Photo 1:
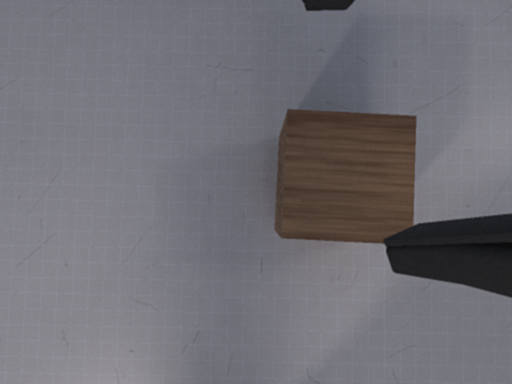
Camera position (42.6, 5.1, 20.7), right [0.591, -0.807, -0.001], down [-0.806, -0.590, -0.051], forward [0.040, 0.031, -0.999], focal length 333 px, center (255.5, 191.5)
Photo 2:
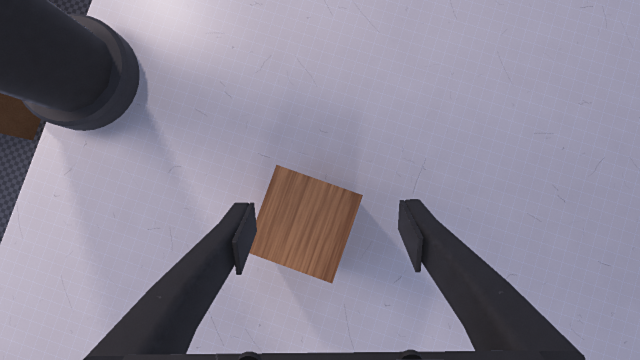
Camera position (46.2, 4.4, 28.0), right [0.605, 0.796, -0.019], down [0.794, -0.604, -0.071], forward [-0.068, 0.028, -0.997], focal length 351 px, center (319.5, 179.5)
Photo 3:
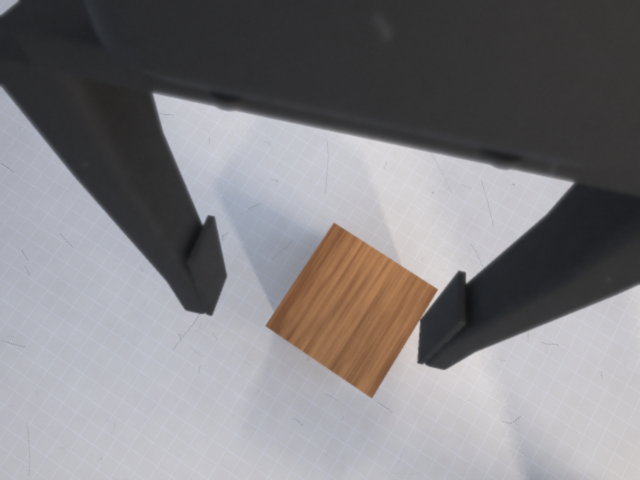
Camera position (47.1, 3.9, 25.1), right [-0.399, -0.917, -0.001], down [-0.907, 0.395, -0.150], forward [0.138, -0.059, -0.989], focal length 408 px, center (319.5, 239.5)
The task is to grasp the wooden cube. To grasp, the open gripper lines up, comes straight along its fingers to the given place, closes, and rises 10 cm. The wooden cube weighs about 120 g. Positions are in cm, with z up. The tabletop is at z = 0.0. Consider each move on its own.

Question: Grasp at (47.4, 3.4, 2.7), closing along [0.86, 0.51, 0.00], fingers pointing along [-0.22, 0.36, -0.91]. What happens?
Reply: A finger hits the wooden cube on the way in.

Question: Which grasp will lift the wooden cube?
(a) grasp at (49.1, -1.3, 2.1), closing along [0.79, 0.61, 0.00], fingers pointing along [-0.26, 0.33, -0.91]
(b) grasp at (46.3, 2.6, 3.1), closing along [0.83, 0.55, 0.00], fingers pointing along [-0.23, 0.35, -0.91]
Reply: (b)

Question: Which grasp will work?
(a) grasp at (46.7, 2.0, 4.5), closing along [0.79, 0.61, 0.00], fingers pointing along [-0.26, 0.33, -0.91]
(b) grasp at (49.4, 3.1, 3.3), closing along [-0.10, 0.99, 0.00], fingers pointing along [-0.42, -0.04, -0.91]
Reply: (a)

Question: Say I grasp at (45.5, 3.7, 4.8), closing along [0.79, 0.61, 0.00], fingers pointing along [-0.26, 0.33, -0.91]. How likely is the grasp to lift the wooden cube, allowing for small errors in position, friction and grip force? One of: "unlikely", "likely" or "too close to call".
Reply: likely

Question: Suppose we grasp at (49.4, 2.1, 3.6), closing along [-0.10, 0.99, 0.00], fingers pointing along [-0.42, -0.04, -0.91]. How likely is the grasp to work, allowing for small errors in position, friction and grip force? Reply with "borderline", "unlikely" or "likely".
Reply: unlikely

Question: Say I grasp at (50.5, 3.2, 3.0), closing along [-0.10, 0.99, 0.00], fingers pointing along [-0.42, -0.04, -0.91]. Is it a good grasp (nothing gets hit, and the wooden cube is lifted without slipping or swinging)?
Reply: No.

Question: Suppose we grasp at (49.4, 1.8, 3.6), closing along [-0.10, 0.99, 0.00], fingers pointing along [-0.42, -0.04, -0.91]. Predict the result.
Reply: It slips out as the fingers close.

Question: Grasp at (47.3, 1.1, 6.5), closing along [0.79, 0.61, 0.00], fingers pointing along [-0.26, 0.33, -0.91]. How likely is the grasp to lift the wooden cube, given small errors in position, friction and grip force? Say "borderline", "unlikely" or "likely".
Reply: unlikely

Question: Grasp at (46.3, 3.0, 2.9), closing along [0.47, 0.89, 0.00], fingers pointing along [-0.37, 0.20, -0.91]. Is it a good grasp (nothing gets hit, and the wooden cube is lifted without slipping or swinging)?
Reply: No.
